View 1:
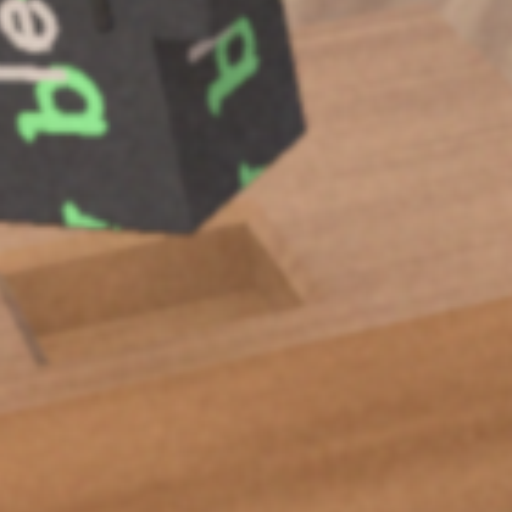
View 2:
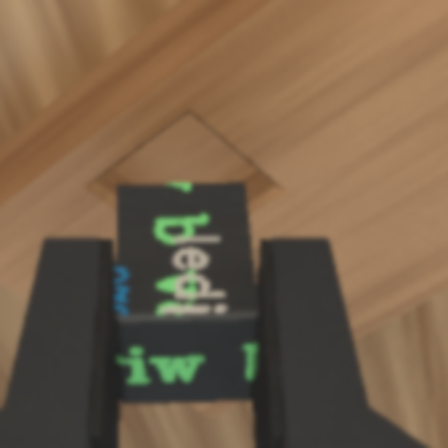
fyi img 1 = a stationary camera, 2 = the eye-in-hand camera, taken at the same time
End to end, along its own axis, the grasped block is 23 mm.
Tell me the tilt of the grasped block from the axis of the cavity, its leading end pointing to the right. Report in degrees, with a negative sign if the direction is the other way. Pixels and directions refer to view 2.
-2
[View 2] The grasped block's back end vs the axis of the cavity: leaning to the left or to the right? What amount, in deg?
Right, 2 deg
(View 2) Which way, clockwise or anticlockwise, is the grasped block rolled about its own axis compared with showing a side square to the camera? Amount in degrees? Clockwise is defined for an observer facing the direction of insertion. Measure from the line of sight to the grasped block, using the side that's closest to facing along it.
Clockwise, 2 deg
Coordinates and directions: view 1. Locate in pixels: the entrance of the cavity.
[151, 278]
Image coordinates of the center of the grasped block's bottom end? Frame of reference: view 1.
[146, 181]
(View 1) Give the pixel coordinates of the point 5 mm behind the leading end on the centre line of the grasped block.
[131, 110]
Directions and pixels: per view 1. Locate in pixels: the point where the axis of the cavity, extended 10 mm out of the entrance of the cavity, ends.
[126, 137]
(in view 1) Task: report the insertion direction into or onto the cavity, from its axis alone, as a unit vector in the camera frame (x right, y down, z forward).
[0.07, 0.85, 0.53]
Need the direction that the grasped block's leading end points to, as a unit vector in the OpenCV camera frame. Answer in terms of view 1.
[0.10, 0.84, 0.53]
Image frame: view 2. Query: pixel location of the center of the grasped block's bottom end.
[181, 227]
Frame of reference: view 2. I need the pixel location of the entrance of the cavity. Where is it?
[185, 188]
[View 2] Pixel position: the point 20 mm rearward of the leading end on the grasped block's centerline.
[186, 343]
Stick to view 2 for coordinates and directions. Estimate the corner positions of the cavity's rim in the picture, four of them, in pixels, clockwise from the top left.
[94, 187], [189, 118], [275, 191], [182, 252]
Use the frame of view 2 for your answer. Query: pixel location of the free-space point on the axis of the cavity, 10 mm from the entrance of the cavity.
[185, 241]
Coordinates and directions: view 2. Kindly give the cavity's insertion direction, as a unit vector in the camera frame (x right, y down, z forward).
[-0.02, -0.74, 0.67]
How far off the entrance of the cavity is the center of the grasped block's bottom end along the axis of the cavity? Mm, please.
7 mm
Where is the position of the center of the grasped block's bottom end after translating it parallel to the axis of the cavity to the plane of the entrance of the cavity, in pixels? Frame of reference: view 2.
[181, 192]
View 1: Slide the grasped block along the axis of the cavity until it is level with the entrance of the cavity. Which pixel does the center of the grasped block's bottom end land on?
[163, 275]
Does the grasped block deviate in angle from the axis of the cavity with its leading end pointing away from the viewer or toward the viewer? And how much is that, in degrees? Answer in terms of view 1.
0 deg
